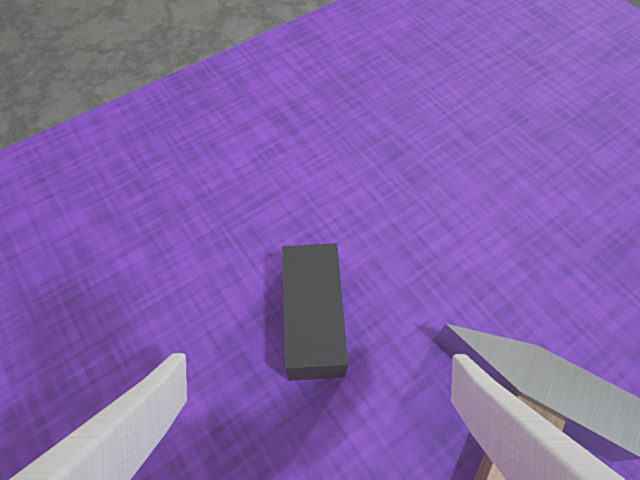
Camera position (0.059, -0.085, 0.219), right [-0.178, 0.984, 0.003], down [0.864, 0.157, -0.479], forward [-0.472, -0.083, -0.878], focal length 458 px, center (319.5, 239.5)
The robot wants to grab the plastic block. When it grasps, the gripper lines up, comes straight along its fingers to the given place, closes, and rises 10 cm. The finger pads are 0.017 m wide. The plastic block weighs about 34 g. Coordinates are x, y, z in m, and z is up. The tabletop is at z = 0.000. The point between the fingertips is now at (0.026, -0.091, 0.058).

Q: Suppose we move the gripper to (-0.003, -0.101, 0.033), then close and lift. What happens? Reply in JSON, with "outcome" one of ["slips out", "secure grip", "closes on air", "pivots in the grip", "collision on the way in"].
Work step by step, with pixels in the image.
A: Open fingertips: (200, 317) and (416, 318)
Their height above the table: 0.033 m
Way in: clear.
Between the pads: nothing. They close 0.005 m short of it.
Answer: {"outcome": "closes on air"}
